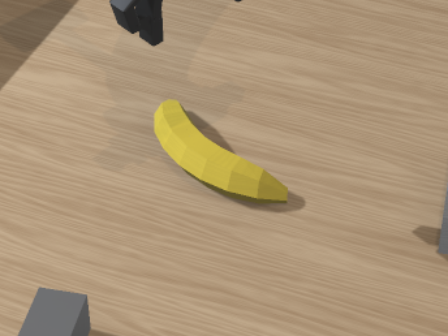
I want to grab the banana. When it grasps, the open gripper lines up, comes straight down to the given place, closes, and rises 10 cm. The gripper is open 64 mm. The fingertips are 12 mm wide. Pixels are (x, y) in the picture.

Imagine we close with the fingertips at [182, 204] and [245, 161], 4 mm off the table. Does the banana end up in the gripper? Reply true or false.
true
